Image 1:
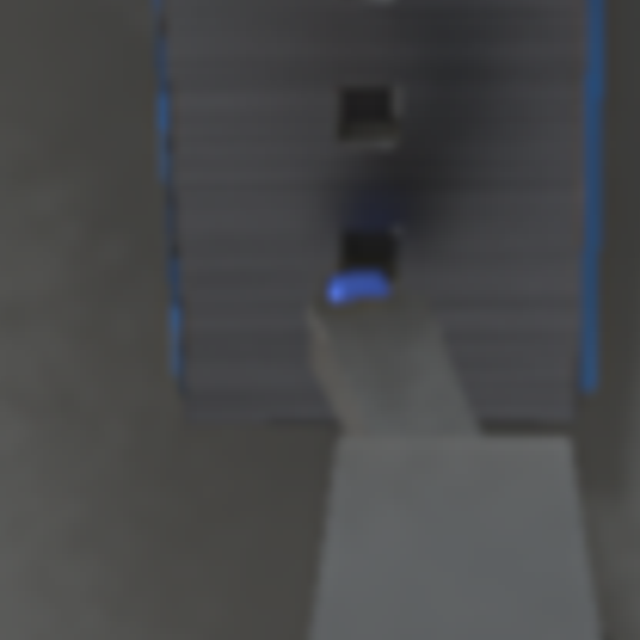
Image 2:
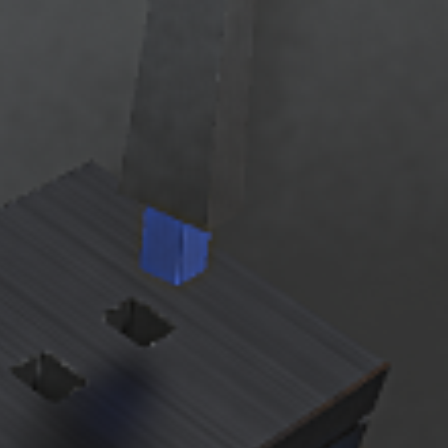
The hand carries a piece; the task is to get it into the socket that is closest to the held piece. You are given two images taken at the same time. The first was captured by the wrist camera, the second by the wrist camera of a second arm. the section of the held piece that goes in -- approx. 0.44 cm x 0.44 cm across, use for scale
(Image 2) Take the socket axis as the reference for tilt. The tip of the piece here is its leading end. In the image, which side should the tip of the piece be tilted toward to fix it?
Left
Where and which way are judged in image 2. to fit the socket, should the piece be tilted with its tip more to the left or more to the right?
left
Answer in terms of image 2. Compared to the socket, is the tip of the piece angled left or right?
Right.
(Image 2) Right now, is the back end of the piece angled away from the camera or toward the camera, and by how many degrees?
Away from the camera, 5 degrees
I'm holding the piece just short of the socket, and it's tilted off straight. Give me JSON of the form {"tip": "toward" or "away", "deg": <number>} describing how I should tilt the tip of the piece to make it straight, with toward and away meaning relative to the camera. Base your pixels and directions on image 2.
{"tip": "away", "deg": 5}
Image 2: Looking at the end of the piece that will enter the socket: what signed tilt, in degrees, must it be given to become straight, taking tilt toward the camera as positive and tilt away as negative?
-5°
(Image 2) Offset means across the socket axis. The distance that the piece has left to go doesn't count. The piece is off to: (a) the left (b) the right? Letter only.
b
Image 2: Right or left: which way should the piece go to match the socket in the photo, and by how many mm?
Left, 1.4 mm
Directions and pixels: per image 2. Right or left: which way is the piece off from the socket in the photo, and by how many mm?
Right, 1.4 mm
